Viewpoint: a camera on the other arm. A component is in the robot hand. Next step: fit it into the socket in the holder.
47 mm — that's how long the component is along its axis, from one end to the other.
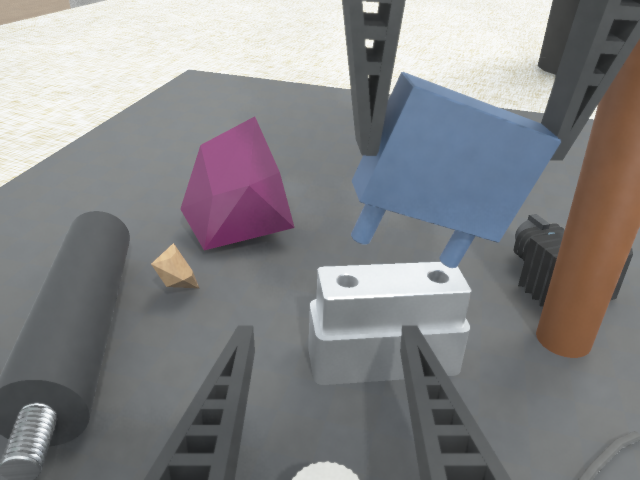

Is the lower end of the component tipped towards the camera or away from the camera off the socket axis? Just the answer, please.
Towards

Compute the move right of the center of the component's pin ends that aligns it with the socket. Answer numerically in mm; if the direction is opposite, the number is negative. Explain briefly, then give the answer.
Lower end at (404, 251), socket at (393, 278)
Gap along the axis ≈ 14.0 mm
Pushed straight in, it lands at (399, 289)
Its miss has a component of 7.3 px right
Scale that way ≈ 3.23 px/mm
Offset = 7.3 / 3.23 = 2.3 mm
Answer: -2.3

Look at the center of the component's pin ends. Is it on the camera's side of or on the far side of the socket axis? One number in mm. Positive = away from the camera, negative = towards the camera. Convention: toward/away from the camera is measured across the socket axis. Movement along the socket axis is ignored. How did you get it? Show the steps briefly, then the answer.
Lower end at (404, 251), socket at (393, 278)
Gap along the axis ≈ 14.0 mm
Pushed straight in, it lands at (399, 289)
Its miss has a component of 10.3 px towards the camera
Scale that way ≈ 1.87 px/mm
Offset = 10.3 / 1.87 = 5.5 mm
Answer: -5.5

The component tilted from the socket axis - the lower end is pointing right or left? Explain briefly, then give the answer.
Lower end at (404, 251)
30 mm back along its center line: (451, 164)
If it were straight, that would be at (417, 158)
The difference has a component of 35.0 px right
At about 3.73 px/mm, that's 35.0 / 3.73 = 9.4 mm
Its rear end leans asin(9.4 / 30) = 18° that way, so its lower end points left
Answer: Left

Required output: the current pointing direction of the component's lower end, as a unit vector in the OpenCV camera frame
[-0.37, 0.81, 0.45]
